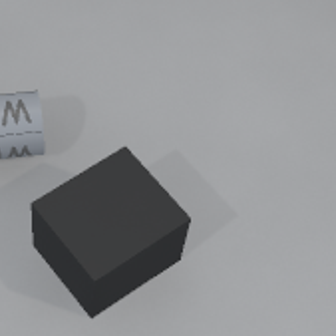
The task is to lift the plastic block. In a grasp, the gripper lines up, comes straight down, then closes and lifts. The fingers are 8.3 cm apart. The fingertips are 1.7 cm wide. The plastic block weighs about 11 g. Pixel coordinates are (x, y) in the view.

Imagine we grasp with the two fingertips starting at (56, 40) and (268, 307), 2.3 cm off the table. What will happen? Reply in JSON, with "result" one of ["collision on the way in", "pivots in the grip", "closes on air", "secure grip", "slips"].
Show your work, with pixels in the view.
Way in: clear.
Between the pads: nothing. They close 0.3 cm short of it.
Answer: {"result": "closes on air"}
